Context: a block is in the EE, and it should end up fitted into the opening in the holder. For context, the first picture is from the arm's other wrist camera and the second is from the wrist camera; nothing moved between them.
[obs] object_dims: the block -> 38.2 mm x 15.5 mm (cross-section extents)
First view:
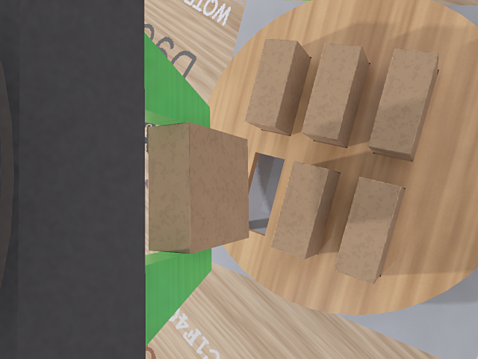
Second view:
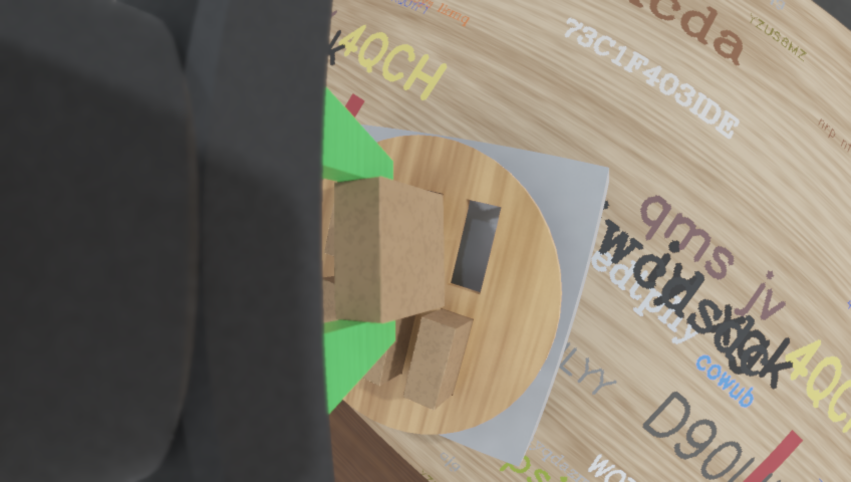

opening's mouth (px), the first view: (260, 193)
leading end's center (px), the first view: (230, 188)
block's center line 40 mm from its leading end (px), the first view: (169, 187)
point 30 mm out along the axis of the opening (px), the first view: (231, 191)
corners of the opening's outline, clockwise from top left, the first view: (255, 151), (284, 159), (264, 236), (236, 225)
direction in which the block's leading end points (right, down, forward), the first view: [0.44, 0.03, 0.90]
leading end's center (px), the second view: (424, 251)
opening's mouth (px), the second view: (473, 246)
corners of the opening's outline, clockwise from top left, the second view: (466, 198), (501, 207), (479, 294), (446, 284)
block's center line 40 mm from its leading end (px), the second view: (357, 250)
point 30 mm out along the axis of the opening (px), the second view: (447, 248)
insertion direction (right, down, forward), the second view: [0.43, -0.01, 0.90]
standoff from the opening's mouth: 40 mm
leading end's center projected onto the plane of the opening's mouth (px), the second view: (463, 248)
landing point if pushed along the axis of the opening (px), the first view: (268, 192)
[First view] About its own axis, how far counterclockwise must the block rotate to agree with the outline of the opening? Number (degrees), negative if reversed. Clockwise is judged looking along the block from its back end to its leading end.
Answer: -15.9
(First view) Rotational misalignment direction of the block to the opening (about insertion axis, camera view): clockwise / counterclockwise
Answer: counterclockwise
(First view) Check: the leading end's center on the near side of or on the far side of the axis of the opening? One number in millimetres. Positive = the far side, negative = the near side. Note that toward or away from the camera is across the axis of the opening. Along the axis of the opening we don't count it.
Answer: -5
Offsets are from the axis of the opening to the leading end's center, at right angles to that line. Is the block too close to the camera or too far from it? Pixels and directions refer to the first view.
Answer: Too close
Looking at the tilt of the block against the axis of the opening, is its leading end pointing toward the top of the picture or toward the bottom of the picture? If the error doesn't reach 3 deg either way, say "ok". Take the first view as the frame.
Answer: ok
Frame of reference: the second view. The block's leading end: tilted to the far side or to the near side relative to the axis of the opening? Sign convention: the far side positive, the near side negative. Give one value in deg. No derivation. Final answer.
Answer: -0.6
